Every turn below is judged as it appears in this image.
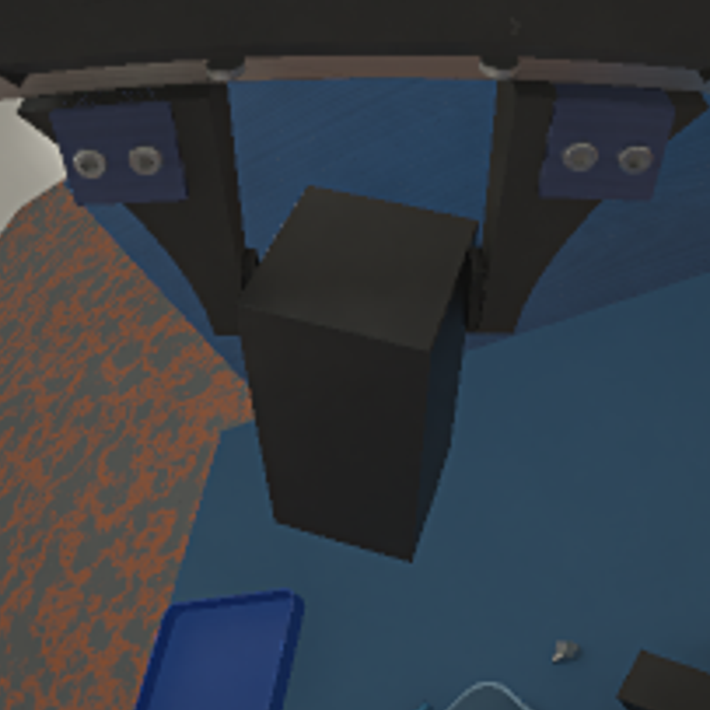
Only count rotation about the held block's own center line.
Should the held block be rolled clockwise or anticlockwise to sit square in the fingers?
Anticlockwise
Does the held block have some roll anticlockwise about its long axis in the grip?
No
